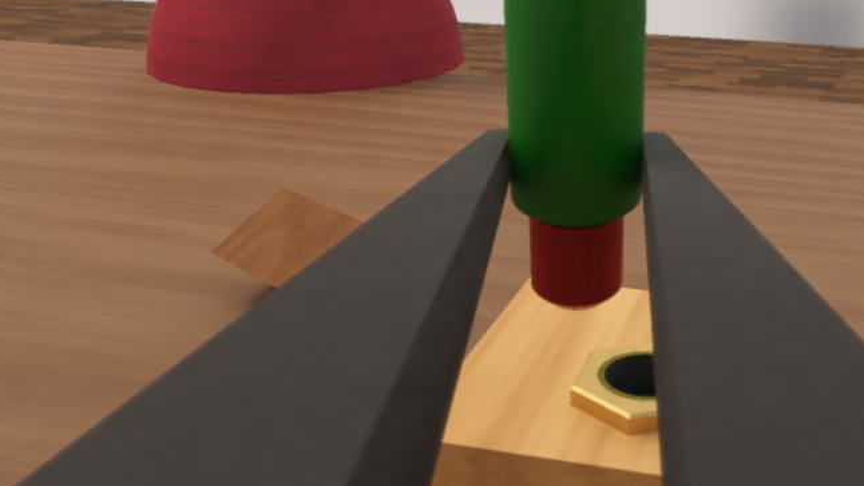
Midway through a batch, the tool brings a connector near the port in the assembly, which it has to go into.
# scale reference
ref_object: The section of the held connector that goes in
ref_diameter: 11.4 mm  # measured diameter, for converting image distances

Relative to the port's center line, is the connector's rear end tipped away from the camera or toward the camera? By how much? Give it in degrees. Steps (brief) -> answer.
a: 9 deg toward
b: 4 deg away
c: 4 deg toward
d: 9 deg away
If it were straight, the connector would be seen about 65° from end-on
It's seen about 56° from end-on
Its rear end leans 65 - 56 = 9° toward the camera, so its tip points away from the camera
Answer: a
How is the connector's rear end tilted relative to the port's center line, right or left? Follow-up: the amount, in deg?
0 deg
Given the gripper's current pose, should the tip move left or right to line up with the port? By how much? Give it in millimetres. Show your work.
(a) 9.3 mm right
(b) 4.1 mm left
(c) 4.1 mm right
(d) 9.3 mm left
Tip at [577, 291], port at [646, 375]
Gap along the axis ≈ 15.7 mm
Pushed straight in, it lands at [575, 403]
Its miss has a component of 70.1 px left
Scale that way ≈ 7.55 px/mm
Offset = 70.1 / 7.55 = 9.3 mm
Answer: a
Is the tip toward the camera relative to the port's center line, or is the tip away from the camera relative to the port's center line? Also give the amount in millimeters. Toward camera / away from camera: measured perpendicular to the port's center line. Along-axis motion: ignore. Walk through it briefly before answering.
Tip at [577, 291], port at [646, 375]
Gap along the axis ≈ 15.7 mm
Pushed straight in, it lands at [575, 403]
Its miss has a component of 29.8 px toward the camera
Scale that way ≈ 3.88 px/mm
Offset = 29.8 / 3.88 = 7.7 mm
Answer: toward, 7.7 mm
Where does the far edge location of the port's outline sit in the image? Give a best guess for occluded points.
[645, 354]
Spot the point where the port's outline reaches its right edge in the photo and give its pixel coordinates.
[689, 375]
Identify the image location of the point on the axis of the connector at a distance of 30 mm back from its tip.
[575, 66]
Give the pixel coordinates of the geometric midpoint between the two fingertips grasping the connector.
[577, 147]
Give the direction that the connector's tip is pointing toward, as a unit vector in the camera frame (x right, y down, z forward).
[-0.02, 0.90, 0.43]
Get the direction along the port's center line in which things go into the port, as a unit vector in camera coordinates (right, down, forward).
[-0.03, 0.96, 0.28]
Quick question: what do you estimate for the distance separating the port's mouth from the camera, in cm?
14.1 cm
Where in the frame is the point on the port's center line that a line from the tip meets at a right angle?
[650, 268]
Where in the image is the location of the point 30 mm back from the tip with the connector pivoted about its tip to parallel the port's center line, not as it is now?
[579, 54]
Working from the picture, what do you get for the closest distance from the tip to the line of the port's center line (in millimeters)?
12.1 mm
